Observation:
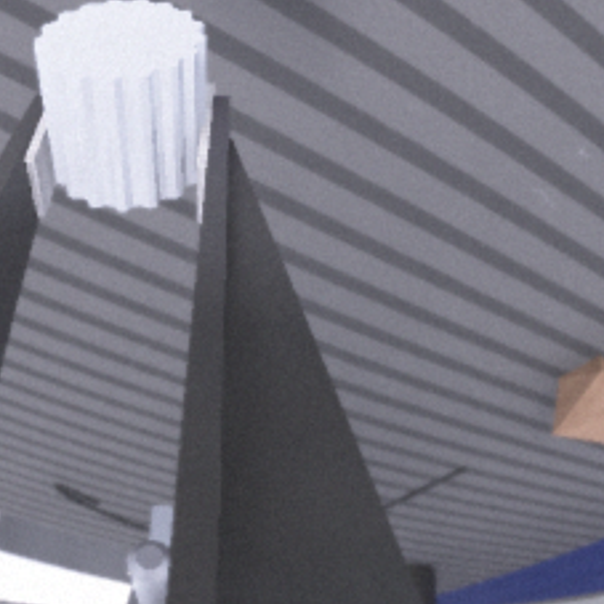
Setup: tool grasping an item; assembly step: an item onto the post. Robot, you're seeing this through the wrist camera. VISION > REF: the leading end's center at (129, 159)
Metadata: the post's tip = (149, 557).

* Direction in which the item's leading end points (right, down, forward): [-0.01, 0.80, 0.60]
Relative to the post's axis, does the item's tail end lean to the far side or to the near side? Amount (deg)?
0.0 deg
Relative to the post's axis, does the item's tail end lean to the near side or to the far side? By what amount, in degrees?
0.0 deg
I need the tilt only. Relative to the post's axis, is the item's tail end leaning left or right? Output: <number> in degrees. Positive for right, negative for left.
0.0
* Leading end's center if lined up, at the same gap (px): (100, 315)
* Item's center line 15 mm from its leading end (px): (121, 56)
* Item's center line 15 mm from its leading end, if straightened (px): (121, 56)
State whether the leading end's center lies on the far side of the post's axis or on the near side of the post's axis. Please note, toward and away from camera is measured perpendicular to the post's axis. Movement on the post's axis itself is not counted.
Far side
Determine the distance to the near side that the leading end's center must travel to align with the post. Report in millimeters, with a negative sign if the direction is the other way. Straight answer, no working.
+25.1
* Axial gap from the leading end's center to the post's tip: 66.0 mm
